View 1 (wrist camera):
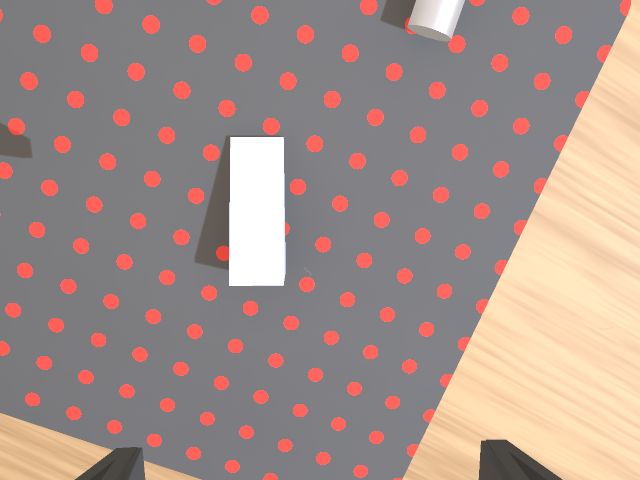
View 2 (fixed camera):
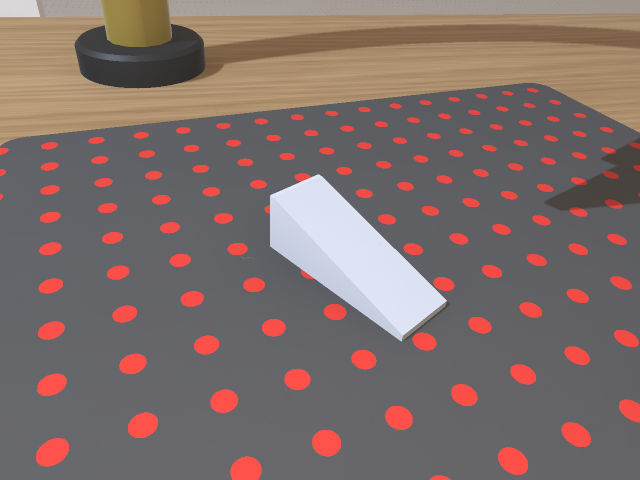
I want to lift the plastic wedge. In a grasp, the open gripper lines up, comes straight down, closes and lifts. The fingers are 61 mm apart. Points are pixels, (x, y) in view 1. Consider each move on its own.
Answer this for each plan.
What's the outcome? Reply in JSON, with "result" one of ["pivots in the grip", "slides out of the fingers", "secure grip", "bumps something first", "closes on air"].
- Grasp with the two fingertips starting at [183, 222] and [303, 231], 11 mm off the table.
{"result": "secure grip"}
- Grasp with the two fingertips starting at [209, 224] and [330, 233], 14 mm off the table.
{"result": "secure grip"}
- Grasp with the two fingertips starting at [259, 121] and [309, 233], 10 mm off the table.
{"result": "slides out of the fingers"}
